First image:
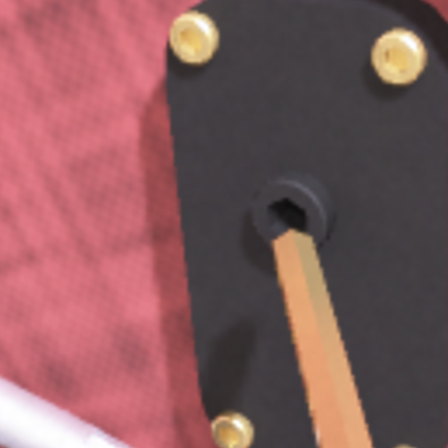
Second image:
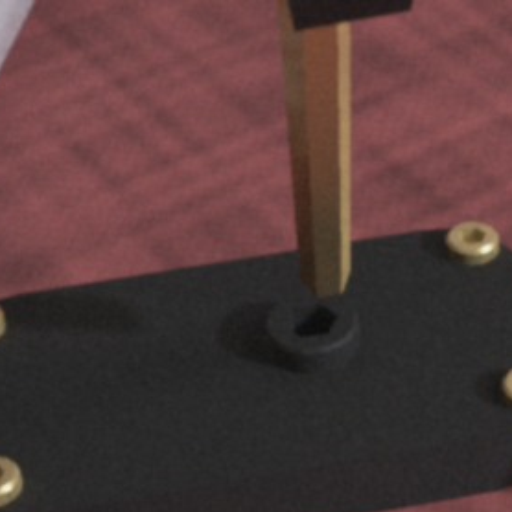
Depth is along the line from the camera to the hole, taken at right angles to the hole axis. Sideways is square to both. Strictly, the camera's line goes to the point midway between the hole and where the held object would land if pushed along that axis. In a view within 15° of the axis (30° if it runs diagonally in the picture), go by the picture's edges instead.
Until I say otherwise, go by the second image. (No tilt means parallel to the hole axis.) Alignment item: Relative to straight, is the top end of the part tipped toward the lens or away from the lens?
The top end is tipped 32° toward the lens.
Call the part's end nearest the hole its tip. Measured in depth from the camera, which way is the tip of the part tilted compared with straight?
Away from the camera
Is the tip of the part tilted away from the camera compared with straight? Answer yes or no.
yes
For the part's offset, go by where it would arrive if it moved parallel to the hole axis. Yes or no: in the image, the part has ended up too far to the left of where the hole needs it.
No
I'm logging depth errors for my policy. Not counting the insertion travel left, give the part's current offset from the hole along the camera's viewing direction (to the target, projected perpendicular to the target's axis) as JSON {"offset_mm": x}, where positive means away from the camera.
{"offset_mm": -5.3}
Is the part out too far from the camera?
No
